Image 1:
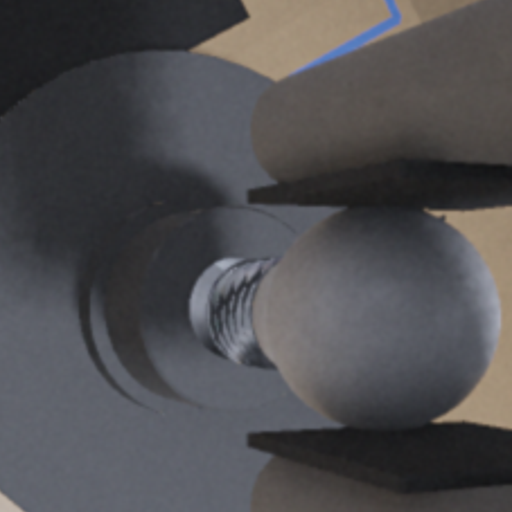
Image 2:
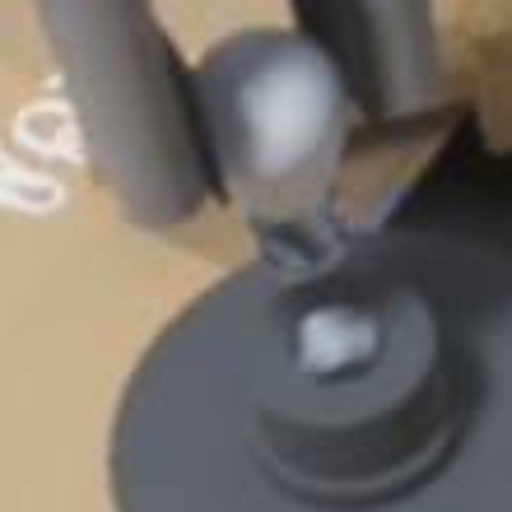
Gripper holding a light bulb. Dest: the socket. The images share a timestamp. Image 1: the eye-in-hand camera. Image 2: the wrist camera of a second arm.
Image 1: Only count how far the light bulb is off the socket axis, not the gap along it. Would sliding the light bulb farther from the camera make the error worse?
No
